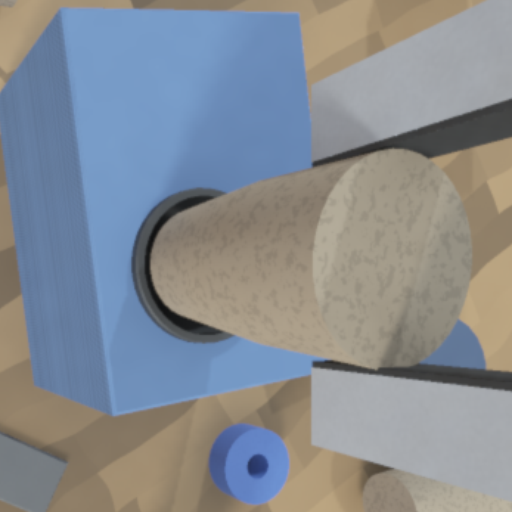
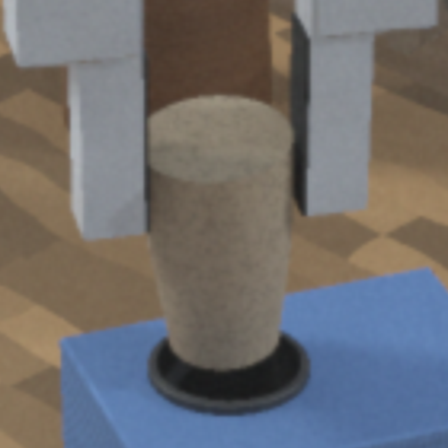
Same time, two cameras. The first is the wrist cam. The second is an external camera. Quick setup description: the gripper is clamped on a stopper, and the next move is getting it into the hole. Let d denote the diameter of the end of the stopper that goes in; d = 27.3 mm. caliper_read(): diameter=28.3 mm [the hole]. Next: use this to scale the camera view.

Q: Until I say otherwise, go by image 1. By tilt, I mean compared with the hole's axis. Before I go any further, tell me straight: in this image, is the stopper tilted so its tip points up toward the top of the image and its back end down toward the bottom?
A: Yes
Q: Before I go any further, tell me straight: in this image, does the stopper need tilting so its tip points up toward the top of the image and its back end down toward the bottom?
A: No
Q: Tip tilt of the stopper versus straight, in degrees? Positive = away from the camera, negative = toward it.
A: -3°
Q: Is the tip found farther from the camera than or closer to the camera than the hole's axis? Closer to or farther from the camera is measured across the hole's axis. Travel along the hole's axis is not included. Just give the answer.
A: closer
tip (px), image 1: (198, 263)
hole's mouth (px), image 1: (207, 265)
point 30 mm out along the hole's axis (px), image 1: (309, 252)
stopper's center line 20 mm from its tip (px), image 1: (267, 262)
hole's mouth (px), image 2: (228, 361)
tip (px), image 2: (224, 336)
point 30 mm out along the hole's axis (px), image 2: (229, 226)
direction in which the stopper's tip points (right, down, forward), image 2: [0.05, 0.71, 0.70]
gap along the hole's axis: 3.2 mm
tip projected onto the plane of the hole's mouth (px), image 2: (224, 350)
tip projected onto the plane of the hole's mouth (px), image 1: (189, 264)
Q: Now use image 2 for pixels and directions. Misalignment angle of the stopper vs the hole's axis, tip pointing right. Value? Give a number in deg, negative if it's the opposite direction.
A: 3
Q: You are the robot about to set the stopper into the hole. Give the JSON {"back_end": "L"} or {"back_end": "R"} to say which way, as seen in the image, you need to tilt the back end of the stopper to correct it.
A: {"back_end": "R"}
